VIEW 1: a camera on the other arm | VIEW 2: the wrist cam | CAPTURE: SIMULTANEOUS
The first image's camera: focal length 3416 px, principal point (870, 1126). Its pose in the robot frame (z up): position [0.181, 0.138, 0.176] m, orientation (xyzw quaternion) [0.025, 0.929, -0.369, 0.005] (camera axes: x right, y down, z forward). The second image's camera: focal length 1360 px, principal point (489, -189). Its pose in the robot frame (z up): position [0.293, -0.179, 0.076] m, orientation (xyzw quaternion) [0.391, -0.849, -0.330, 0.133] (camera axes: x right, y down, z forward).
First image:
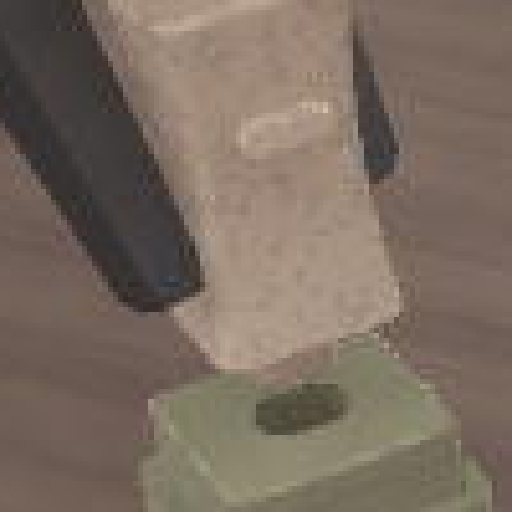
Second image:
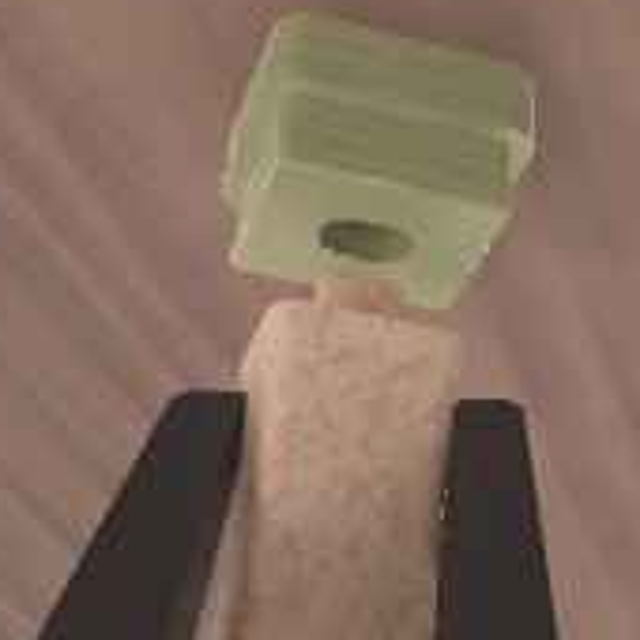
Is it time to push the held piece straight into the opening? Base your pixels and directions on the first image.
Yes. It's lined up and straight, so guide it straight in.
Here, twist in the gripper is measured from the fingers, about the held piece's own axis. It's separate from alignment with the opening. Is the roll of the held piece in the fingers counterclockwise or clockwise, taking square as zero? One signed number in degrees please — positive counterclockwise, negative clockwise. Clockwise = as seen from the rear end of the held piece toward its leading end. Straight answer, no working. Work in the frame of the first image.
-20
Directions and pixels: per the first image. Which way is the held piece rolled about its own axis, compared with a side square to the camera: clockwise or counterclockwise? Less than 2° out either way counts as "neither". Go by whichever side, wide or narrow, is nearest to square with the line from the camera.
Counterclockwise
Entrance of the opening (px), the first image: (301, 409)
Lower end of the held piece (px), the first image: (293, 364)
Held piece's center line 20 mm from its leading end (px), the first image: (254, 144)
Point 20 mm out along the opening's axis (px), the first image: (263, 194)
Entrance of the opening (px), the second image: (365, 242)
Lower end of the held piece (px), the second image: (360, 289)
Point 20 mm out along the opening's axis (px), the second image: (338, 483)
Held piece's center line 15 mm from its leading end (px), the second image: (339, 474)
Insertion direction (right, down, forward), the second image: [0.03, -0.66, 0.75]
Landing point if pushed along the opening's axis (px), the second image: (365, 242)
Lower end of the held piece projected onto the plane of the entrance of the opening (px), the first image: (301, 409)
